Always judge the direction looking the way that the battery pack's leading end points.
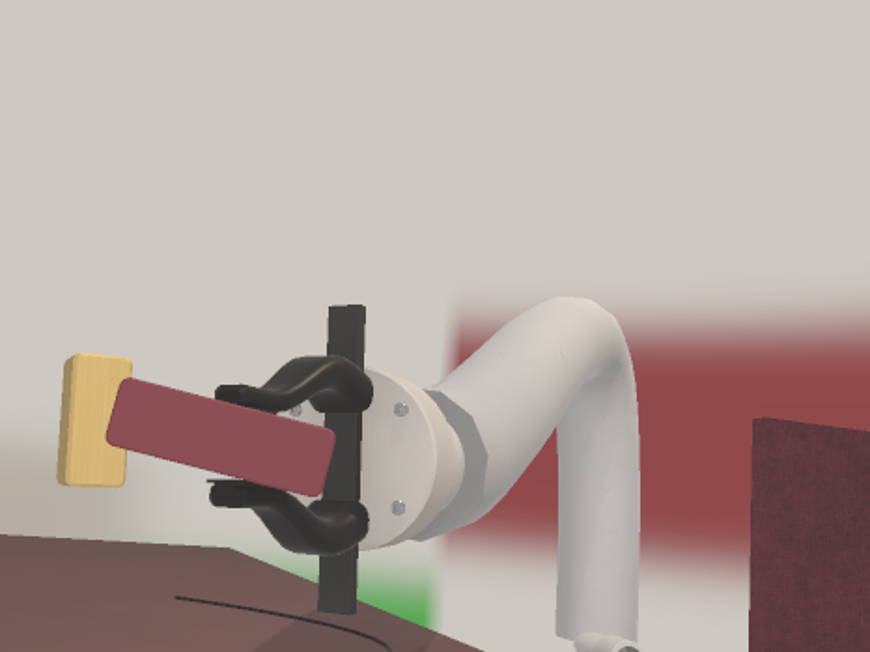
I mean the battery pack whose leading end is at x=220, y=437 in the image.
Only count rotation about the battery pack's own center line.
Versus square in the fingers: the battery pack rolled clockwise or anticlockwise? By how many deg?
12° anticlockwise

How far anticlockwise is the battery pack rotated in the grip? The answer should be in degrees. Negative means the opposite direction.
12
